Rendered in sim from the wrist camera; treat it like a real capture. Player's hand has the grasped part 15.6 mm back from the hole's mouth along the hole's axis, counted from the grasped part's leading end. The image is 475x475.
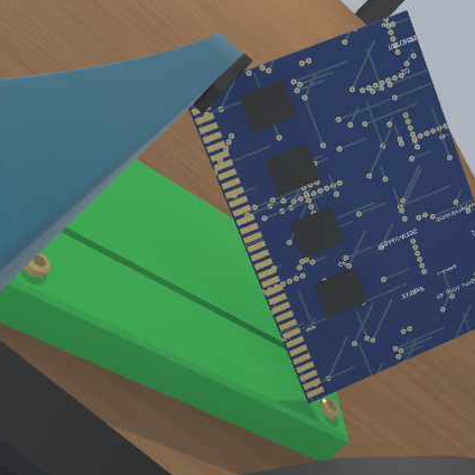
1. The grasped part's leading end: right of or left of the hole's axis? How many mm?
1 mm right

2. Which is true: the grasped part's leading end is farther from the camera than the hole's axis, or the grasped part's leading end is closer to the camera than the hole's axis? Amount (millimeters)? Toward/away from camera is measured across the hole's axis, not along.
1 mm closer

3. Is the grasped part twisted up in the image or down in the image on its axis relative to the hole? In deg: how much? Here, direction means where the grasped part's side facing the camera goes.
20.5° up

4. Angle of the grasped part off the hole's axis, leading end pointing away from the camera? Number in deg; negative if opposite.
-17.3

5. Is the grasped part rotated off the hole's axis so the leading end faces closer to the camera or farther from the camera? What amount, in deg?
17.3° closer

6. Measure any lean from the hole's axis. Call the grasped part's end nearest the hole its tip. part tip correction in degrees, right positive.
23.6

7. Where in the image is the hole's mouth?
[196, 299]

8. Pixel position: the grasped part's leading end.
[247, 253]

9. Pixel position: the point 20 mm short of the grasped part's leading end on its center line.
[339, 215]

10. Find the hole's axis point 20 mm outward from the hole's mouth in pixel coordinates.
[260, 234]

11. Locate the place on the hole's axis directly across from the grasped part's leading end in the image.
[246, 248]

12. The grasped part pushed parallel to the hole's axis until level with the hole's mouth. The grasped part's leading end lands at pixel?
[196, 304]
